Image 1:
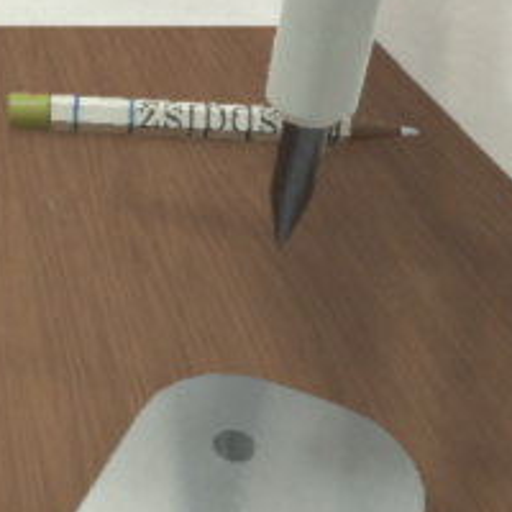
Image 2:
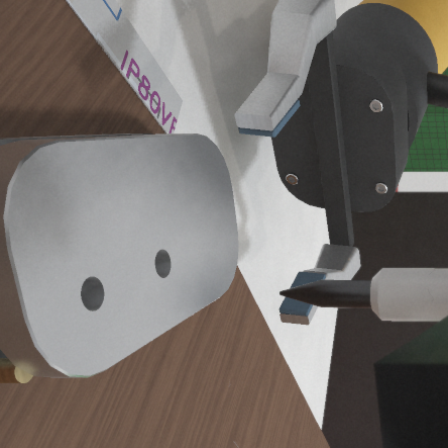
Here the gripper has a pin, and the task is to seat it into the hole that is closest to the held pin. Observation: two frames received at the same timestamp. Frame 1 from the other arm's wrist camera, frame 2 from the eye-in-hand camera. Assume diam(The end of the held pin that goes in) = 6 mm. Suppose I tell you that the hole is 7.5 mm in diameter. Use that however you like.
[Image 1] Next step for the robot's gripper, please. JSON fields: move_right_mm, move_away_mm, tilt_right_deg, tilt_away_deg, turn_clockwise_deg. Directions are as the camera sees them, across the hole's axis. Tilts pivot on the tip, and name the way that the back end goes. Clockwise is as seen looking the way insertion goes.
{"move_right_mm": -0.3, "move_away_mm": 0.0, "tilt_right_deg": 0, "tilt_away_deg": -1, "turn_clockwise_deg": 0}
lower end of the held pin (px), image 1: (279, 248)
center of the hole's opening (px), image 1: (234, 446)
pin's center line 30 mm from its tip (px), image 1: (324, 37)
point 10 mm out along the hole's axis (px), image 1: (243, 403)
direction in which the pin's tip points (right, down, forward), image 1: [-0.07, 0.77, 0.63]
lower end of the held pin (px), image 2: (280, 293)
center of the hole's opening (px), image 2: (92, 293)
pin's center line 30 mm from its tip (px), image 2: (420, 294)
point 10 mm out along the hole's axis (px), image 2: (139, 294)
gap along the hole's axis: 0.0403 m
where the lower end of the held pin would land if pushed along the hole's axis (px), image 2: (92, 292)
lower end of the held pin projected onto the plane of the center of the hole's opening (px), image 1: (236, 446)
